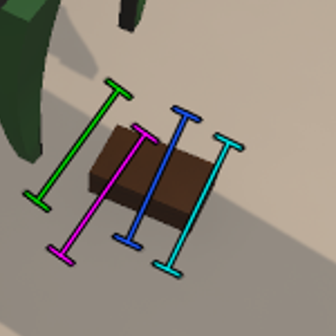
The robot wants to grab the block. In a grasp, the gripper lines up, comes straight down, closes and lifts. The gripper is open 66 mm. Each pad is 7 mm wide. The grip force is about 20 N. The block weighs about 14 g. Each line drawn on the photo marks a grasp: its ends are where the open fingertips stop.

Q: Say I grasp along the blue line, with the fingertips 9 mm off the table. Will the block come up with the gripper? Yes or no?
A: Yes
